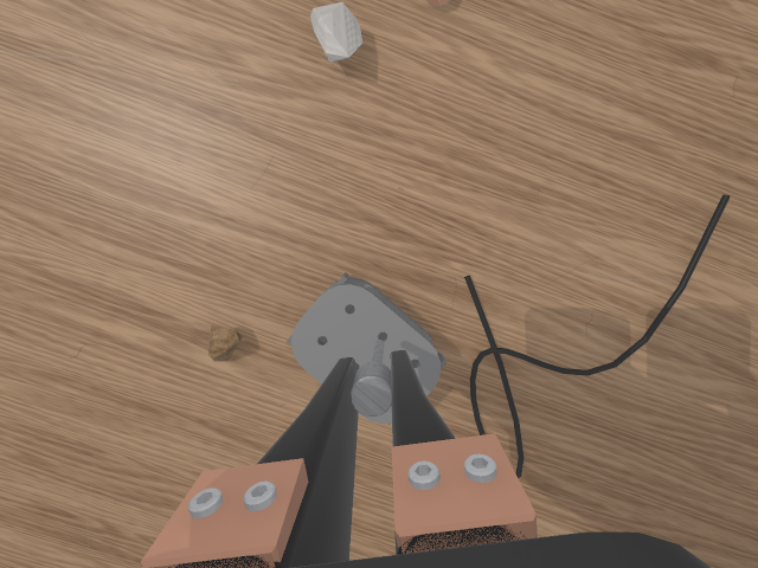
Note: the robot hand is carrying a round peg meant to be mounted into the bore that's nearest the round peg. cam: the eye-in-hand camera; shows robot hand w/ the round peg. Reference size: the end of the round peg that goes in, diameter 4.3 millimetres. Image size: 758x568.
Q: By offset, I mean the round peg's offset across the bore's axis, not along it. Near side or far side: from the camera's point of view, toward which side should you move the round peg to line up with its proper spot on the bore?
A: Far side

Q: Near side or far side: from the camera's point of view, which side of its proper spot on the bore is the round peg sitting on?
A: Near side

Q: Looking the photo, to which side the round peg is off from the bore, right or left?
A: Left

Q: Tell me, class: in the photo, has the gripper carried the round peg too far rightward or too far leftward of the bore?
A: It has carried it too far leftward.

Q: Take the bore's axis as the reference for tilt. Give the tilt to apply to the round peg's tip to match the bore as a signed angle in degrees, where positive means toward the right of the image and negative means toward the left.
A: -2°
